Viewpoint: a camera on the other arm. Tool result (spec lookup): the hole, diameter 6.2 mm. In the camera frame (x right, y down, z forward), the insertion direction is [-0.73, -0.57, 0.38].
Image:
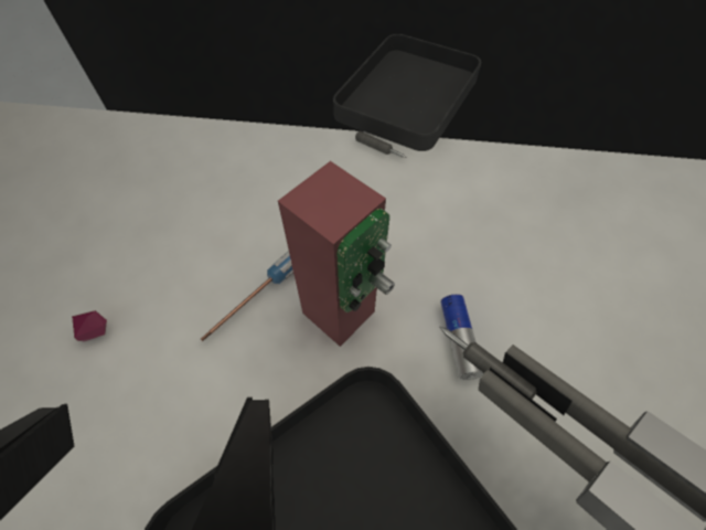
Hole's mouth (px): [390, 289]
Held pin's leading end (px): [439, 326]
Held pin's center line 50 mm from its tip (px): [505, 377]
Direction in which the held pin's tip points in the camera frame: [-0.73, -0.57, 0.38]
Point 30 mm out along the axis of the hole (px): [424, 315]
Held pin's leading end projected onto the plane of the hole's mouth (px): [389, 288]

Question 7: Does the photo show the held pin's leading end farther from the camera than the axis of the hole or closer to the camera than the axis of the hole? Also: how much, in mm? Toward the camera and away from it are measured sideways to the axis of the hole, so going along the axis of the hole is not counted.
Hard to tell from this view: probably between 10 mm closer and 3 mm farther. A closer look or another angle would help.

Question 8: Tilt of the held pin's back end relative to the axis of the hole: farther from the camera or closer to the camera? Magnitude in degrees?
0 degrees
